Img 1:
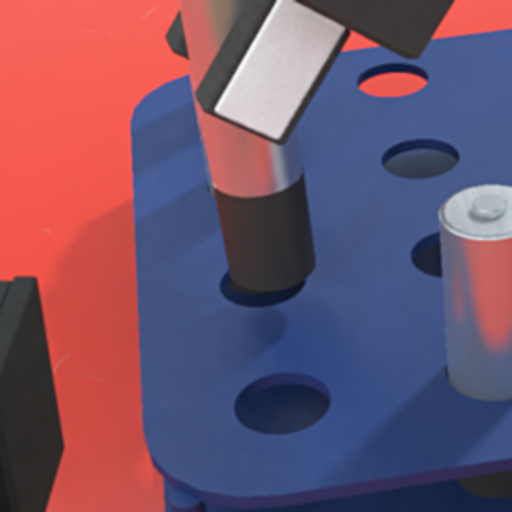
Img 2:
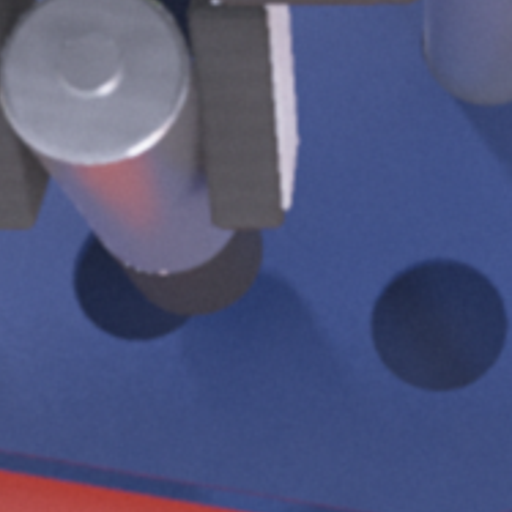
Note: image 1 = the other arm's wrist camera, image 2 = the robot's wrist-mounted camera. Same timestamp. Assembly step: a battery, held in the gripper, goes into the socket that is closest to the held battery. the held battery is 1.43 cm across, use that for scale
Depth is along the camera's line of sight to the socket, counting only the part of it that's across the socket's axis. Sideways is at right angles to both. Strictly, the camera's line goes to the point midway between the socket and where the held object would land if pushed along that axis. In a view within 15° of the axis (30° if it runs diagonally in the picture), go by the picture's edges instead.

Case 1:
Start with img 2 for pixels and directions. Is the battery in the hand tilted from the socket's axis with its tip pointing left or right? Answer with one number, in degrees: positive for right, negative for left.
1
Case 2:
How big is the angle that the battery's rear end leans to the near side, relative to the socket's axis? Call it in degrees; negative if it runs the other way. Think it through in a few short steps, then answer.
If it were straight, the battery would be seen about 18° from end-on
It's seen about 18° from end-on
Its rear end leans 18 - 18 = 0°
Answer: 0
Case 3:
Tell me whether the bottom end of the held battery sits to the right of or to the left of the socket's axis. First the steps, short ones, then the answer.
Tip at x=195, y=250, socket at x=140, y=274
Gap along the axis ≈ 7.1 mm
Pushed straight in, it lands at x=205, y=268
Its miss has a component of 58.7 px right
Scale that way ≈ 9.23 px/mm
Offset = 58.7 / 9.23 = 6.4 mm
Answer: Right
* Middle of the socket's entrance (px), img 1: x=263, y=281
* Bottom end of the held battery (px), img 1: x=272, y=267
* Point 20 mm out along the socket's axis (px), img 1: x=247, y=179
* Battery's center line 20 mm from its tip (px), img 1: x=255, y=160
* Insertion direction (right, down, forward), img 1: [0.06, 0.77, 0.64]
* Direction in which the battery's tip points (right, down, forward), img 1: [0.08, 0.77, 0.63]
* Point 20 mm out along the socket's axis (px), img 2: x=103, y=219
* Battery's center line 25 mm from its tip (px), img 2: x=152, y=175
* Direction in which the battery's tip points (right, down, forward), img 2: [0.01, 0.19, 0.98]
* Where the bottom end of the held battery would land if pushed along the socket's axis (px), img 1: x=278, y=302
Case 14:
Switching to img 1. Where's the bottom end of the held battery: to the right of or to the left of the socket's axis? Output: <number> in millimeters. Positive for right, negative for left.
2.0
